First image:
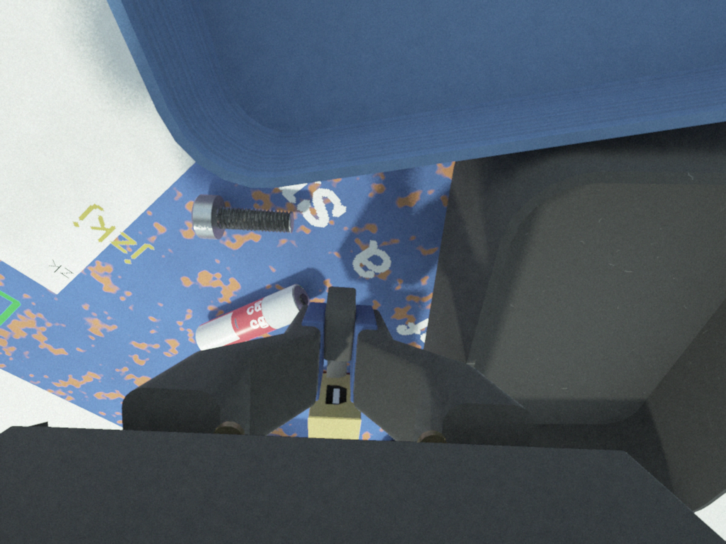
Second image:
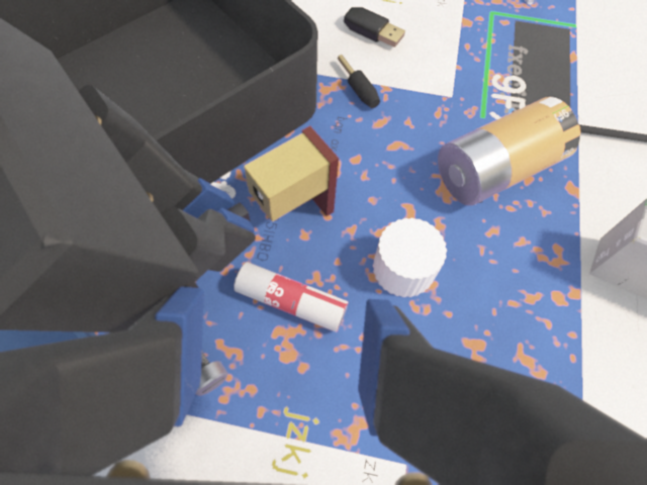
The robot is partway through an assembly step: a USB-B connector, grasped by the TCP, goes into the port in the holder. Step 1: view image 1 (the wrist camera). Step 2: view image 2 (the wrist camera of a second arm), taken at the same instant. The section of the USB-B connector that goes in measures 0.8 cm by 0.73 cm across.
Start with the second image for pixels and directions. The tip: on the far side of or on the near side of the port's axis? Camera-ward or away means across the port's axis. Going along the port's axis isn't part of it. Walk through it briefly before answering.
The second image: tip at (245, 211), port at (258, 194)
The first image: tip at (336, 369), port at (336, 394)
Let g be the gap along the axis, d the offset away from the second image's camera, and s the offset downward in the second image
s ≈ 3.2 mm
In the second image it looks 8.4 mm out along the axis: 0.97 g + 0.22 d = 8.4
In the first image it looks 9.1 mm out along the axis: 0.58 g + 0.71 d + 0.39 s = 9.1
Solving: g = 7.6 mm, d = 4.9 mm
Answer: far side
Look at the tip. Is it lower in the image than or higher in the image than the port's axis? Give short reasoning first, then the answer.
Tip at (245, 211), port at (258, 194)
Gap along the axis ≈ 7.6 mm
Pushed straight in, it lands at (259, 202)
Its miss has a component of 7.4 px toward the bottom of the picture
Scale that way ≈ 2.31 px/mm
Offset = 7.4 / 2.31 = 3.2 mm
Answer: lower
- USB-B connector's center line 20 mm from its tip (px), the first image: (339, 333)
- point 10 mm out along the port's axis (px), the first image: (337, 378)
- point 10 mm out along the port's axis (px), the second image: (238, 206)
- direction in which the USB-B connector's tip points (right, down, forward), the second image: [0.81, -0.52, 0.26]
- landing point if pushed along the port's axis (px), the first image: (335, 382)
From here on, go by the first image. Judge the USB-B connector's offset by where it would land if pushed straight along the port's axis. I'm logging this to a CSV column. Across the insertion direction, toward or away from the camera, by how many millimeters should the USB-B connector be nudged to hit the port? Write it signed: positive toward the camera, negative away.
5.7
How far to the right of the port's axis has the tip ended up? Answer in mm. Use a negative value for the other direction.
-0.5
